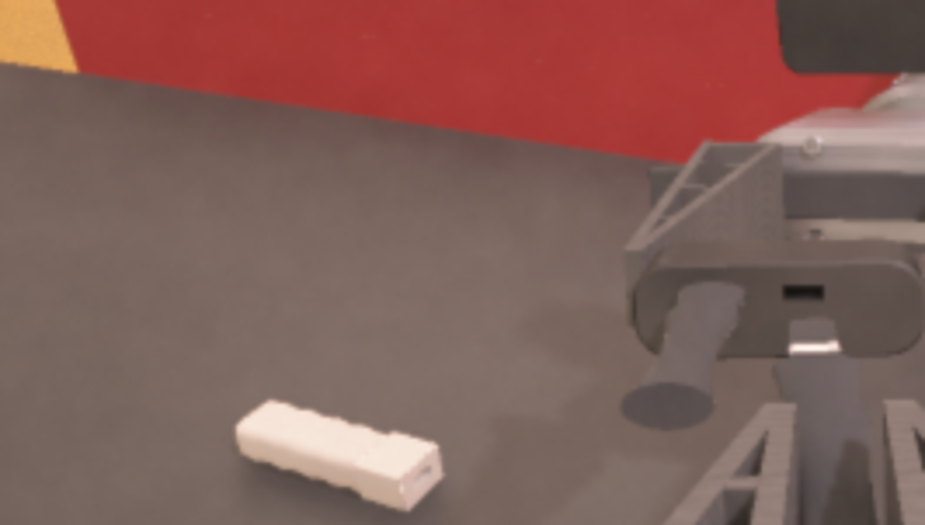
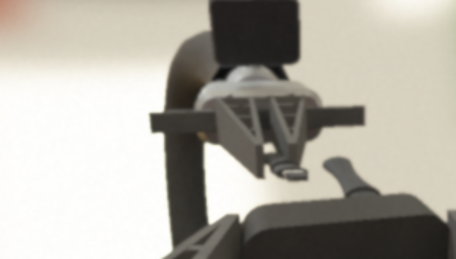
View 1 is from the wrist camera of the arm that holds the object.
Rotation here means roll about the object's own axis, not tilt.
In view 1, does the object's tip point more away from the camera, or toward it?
away
